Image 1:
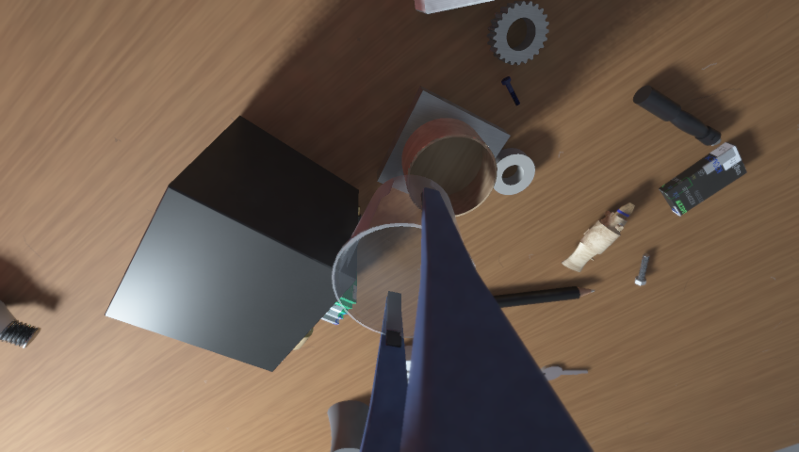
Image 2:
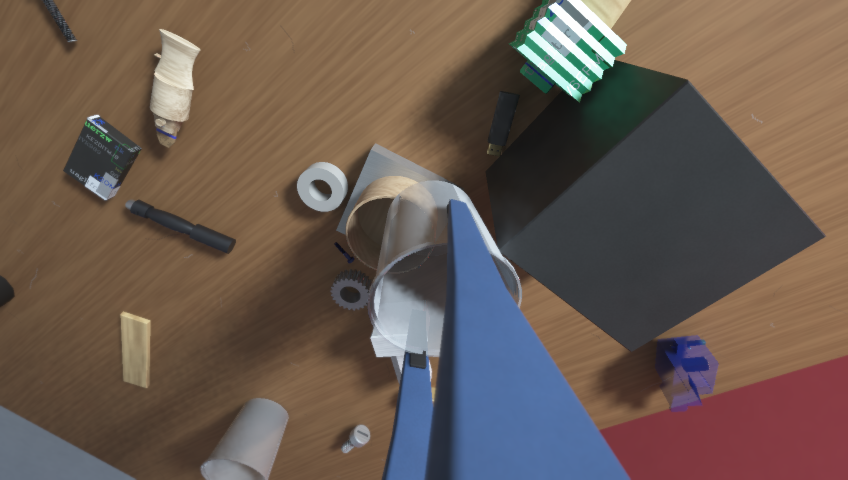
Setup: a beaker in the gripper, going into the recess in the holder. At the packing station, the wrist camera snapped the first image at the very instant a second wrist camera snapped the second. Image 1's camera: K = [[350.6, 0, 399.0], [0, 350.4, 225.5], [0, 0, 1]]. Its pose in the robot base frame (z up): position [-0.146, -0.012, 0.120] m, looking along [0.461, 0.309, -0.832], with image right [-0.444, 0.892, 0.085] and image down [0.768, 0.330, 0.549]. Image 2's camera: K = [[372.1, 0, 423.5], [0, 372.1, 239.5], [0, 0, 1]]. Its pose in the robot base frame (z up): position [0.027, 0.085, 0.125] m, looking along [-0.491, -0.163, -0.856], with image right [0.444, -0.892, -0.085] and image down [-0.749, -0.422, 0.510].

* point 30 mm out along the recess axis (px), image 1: [464, 205]
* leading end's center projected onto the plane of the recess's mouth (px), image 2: [432, 213]

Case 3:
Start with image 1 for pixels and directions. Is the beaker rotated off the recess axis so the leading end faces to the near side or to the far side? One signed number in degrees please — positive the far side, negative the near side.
6

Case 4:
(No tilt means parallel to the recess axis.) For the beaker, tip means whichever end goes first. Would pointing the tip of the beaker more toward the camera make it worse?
No
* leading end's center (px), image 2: [431, 221]
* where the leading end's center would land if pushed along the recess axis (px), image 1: [408, 205]

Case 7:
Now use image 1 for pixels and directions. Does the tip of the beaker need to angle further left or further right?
Further left

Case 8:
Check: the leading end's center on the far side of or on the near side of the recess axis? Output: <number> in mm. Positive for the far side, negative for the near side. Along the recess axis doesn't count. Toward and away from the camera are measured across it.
7

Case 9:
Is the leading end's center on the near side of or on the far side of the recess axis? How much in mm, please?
far side, 7 mm
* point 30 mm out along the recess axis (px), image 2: [380, 266]
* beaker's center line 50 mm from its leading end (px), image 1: [405, 265]
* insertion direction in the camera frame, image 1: [-0.08, -0.55, 0.83]
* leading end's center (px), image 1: [410, 213]
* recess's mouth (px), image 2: [389, 237]

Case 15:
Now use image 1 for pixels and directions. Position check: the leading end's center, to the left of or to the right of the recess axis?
left

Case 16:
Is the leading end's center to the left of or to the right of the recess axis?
left
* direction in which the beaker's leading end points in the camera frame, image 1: [0.07, -0.50, 0.86]
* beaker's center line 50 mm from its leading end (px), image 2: [441, 282]
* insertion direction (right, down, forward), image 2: [0.08, -0.51, 0.86]
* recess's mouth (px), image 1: [452, 179]

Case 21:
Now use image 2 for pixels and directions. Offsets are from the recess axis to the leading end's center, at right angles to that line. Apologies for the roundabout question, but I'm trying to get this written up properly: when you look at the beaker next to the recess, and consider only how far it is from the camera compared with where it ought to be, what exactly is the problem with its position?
It's too close to the camera
